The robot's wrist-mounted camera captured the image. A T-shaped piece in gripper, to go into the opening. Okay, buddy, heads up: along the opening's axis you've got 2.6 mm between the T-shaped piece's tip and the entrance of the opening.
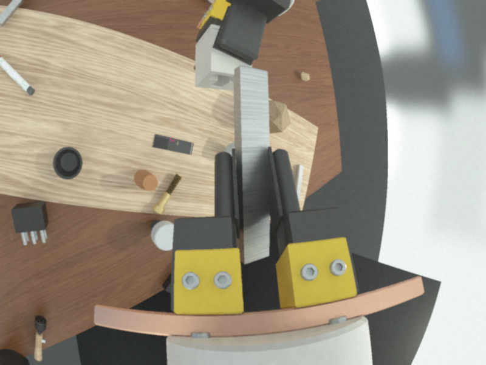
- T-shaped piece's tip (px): (245, 71)
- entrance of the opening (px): (222, 82)
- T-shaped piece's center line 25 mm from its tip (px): (246, 137)
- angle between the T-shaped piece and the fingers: 43 deg
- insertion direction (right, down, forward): [-0.04, -1.00, -0.07]
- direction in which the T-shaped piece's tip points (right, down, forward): [-0.02, -0.98, -0.17]
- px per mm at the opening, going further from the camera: 0.8
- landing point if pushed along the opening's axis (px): (245, 66)
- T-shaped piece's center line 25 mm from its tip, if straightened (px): (248, 136)
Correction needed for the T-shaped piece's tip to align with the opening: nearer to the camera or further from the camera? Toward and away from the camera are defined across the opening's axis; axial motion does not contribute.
further
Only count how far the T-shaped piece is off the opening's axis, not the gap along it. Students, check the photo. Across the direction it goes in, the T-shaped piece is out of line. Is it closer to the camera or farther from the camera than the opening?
Closer
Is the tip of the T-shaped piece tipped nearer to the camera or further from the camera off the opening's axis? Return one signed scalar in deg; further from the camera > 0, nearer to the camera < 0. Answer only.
-6
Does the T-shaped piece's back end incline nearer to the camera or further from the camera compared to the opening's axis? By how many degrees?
6 deg further
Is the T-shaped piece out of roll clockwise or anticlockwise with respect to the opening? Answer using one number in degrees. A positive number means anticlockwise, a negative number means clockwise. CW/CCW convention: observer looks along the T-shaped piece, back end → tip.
-1
